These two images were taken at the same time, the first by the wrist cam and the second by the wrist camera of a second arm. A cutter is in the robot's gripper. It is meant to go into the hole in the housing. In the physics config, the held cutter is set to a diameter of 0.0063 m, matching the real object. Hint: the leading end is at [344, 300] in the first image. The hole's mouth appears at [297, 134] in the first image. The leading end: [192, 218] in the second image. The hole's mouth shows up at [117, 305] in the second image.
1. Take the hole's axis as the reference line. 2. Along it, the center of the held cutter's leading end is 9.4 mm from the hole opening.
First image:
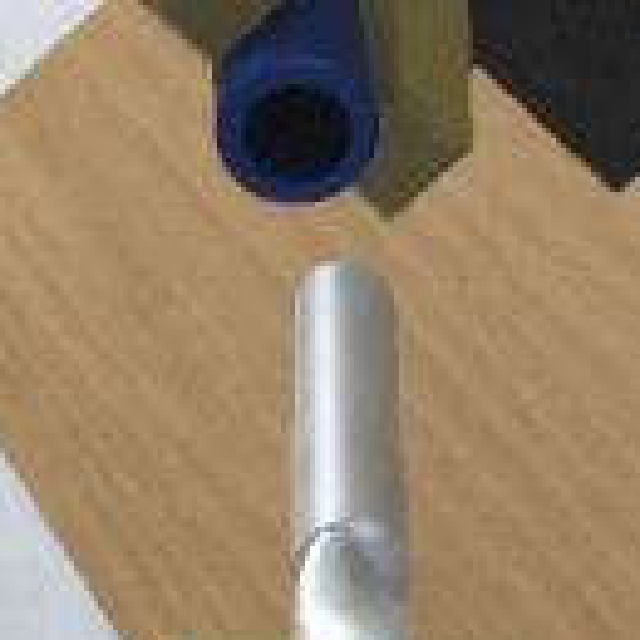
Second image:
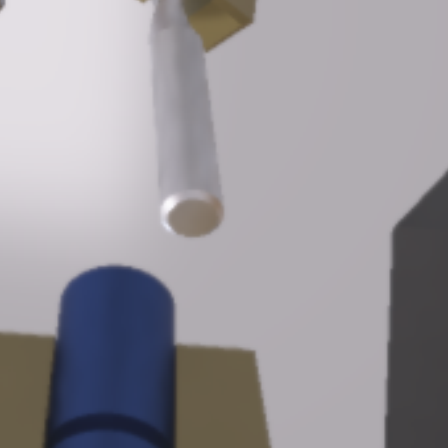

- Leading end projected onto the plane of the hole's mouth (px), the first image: [336, 229]
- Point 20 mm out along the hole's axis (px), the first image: [312, 286]
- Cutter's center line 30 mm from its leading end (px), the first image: [352, 574]

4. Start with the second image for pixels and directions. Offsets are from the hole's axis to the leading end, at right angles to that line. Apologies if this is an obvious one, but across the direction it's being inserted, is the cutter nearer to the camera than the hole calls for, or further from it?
nearer

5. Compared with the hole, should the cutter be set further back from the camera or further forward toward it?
Further back

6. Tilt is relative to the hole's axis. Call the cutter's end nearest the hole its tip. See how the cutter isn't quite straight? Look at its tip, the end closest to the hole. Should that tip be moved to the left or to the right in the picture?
Left

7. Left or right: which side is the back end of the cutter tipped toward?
Left
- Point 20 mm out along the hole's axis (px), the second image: [124, 171]
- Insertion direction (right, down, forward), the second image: [-0.08, 0.53, -0.85]

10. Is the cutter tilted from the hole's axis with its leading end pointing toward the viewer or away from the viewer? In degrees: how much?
Away, 0.8 degrees
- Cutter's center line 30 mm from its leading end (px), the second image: [176, 46]
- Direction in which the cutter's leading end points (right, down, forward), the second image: [-0.03, 0.54, -0.84]
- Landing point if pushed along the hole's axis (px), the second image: [193, 285]
